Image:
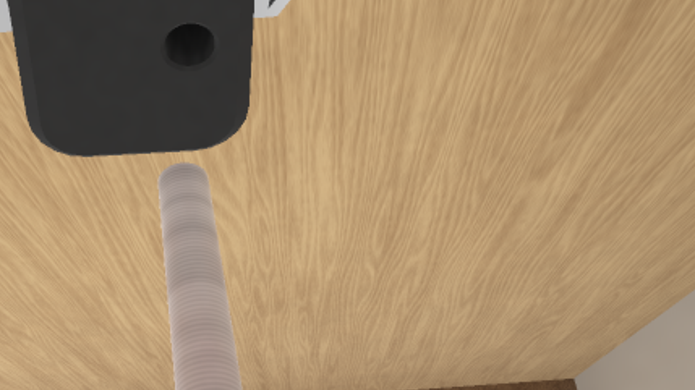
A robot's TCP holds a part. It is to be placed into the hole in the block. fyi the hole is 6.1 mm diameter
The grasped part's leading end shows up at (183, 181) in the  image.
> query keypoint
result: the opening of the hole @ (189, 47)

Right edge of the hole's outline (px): (215, 43)
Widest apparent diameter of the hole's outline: 51 px
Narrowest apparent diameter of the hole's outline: 42 px
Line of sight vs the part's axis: 44 degrees
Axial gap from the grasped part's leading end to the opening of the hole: 13.8 mm
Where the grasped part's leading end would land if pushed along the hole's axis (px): (174, 105)
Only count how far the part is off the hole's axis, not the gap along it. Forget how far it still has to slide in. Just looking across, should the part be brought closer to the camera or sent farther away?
closer
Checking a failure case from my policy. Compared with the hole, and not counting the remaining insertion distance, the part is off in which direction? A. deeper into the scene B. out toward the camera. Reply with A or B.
A
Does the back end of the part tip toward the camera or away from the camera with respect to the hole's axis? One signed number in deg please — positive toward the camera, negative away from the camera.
0
